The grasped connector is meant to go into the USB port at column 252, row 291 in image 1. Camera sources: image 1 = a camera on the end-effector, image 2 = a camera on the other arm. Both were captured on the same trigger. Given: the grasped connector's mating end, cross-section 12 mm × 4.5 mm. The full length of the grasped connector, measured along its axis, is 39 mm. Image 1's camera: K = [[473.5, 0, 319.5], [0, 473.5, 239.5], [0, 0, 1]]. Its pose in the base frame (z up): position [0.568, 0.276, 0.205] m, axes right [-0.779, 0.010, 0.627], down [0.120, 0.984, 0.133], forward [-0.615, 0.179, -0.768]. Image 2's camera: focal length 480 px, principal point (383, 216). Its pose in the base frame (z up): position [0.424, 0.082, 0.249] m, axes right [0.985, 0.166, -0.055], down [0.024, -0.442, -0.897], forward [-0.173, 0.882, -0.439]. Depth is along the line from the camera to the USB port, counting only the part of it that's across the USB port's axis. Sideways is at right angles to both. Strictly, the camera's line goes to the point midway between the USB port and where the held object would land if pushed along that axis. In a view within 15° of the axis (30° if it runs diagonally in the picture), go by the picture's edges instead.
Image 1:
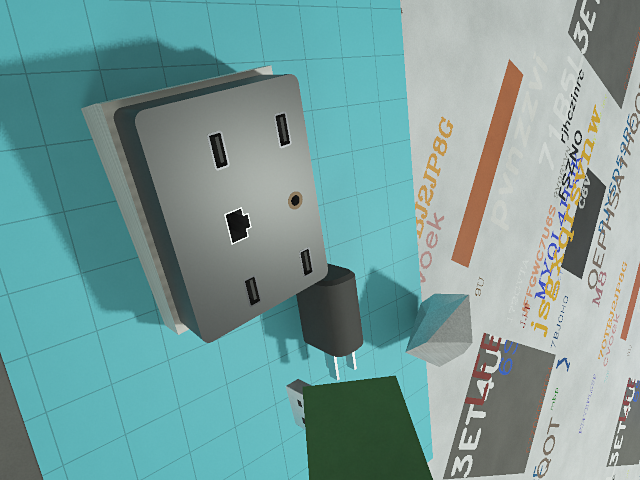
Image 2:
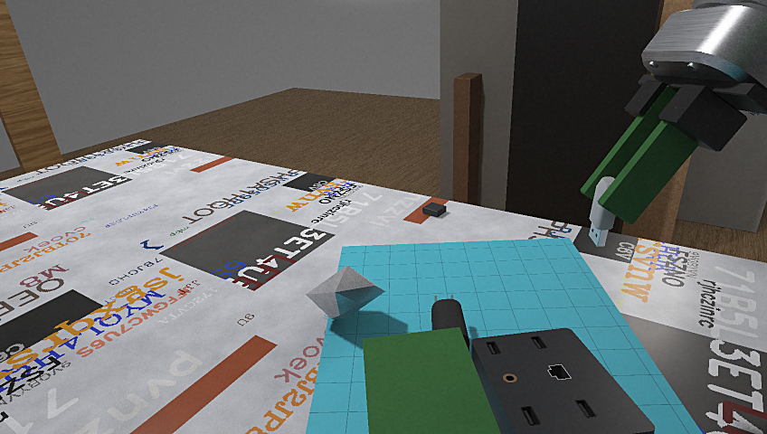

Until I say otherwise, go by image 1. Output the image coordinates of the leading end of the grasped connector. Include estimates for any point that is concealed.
(296, 401)

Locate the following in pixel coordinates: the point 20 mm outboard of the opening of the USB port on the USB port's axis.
(280, 307)

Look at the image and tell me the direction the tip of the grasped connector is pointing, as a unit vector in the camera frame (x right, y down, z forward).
[-0.60, -0.04, 0.80]

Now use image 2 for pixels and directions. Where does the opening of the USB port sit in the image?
(538, 342)

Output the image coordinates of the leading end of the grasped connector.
(596, 240)

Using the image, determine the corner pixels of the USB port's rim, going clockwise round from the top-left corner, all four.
(531, 337), (538, 336), (546, 347), (538, 348)

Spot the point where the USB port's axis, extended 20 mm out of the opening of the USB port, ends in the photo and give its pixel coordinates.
(539, 314)

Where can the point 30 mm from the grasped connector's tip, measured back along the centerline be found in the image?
(607, 195)

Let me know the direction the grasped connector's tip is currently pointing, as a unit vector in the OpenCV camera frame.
[0.04, 0.85, 0.52]

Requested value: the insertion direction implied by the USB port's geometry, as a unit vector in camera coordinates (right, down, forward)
[0.07, 0.94, 0.33]

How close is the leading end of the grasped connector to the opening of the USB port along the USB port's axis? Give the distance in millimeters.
69 mm

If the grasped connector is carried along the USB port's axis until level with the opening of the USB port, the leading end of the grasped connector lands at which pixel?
(587, 342)

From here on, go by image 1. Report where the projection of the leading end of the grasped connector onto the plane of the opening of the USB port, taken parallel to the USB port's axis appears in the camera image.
(185, 312)

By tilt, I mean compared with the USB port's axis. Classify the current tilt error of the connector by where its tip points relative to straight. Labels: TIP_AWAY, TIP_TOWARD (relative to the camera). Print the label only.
TIP_AWAY

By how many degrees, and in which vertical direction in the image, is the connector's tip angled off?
6.6° down

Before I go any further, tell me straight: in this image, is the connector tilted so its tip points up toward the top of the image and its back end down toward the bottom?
No

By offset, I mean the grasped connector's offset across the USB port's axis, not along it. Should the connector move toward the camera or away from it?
away

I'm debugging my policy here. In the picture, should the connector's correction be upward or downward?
Upward
